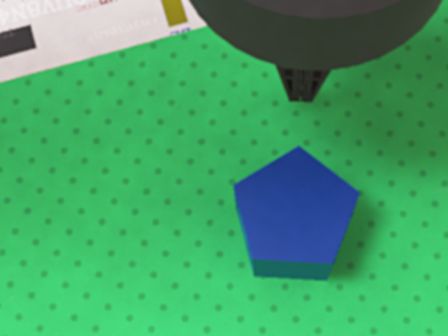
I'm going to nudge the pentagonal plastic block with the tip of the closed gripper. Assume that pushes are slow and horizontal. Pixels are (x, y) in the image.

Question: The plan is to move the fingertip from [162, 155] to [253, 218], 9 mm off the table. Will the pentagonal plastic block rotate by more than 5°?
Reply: Yes
